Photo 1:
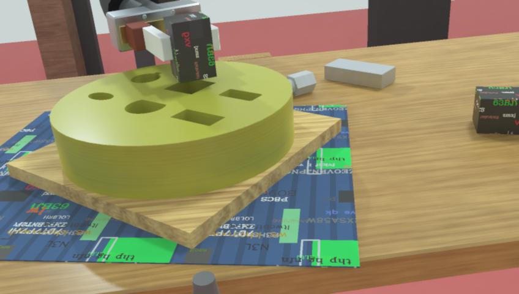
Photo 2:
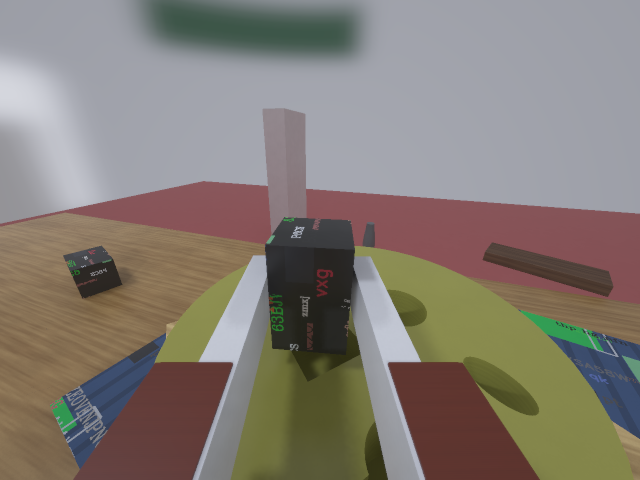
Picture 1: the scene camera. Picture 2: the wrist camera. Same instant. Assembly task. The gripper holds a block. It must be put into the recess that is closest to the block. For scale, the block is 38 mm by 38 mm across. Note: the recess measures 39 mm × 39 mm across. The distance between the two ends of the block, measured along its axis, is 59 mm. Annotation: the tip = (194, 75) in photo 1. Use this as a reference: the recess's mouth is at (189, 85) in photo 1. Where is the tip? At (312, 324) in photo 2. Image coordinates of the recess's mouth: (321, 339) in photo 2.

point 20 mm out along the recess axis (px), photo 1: (187, 67)
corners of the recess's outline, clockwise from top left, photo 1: (163, 89), (188, 78), (216, 82), (191, 94)
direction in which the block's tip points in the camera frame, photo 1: [0.08, 0.90, 0.43]
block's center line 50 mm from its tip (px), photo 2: (313, 248)
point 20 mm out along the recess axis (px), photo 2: (322, 313)
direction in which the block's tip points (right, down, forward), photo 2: [-0.02, 0.93, 0.37]
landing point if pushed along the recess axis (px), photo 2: (312, 338)
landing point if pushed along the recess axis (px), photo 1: (195, 85)
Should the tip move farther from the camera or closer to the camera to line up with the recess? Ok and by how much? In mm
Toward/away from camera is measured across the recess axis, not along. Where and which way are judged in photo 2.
closer, 1 mm
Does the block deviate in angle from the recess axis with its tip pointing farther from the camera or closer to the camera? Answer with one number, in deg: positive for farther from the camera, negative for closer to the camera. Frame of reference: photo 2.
+0.1
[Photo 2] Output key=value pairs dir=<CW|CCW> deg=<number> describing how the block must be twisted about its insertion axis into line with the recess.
dir=CCW deg=34.0
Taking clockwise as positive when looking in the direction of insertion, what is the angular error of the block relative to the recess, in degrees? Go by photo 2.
34.0°
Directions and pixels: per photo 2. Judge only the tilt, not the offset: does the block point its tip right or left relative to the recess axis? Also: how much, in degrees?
left, 0.7°
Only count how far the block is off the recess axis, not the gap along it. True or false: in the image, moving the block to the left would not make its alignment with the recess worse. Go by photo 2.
False
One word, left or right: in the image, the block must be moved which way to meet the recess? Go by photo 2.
right
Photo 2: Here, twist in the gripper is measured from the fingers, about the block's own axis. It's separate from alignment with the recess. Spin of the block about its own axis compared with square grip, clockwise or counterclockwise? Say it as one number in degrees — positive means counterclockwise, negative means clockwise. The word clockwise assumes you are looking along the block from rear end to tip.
-5.8
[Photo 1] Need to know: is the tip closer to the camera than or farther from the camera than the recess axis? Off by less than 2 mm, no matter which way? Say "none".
none
